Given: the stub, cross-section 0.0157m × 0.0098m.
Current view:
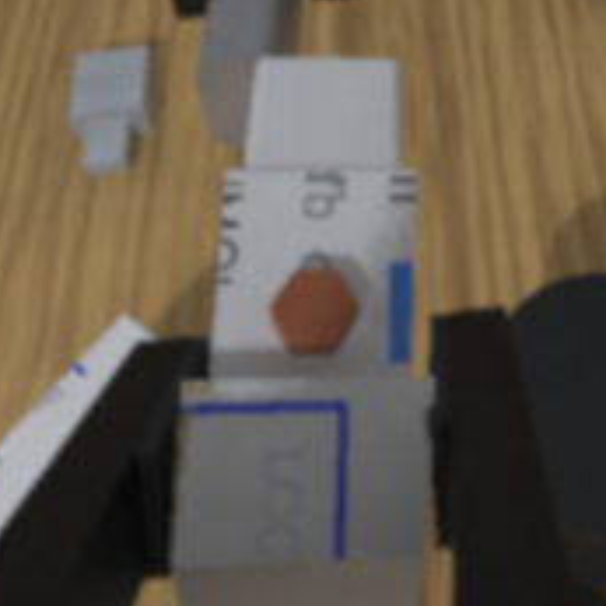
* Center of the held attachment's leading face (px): (328, 121)
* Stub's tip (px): (243, 104)
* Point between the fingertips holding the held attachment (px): (326, 377)
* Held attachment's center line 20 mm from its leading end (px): (319, 275)
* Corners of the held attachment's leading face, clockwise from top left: (256, 55), (400, 57), (391, 179), (261, 179)
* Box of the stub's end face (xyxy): [194, 58, 290, 147]
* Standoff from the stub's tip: 2.8 mm
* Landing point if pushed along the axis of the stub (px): (329, 102)
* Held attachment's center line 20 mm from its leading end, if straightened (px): (319, 275)
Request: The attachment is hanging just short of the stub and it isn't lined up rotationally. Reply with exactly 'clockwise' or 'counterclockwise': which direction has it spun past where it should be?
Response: clockwise
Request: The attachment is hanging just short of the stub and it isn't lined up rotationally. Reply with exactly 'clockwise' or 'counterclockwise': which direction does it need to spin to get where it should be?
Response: counterclockwise
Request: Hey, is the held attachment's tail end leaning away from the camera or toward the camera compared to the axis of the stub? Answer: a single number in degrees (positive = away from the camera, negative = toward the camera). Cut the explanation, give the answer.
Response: 0
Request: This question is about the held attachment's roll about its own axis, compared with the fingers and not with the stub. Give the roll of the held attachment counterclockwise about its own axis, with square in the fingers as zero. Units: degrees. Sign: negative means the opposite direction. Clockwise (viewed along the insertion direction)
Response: -8
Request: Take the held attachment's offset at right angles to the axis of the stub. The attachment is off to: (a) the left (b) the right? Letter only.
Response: b
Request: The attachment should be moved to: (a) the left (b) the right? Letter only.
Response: a
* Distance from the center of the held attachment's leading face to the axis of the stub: 10.1 mm
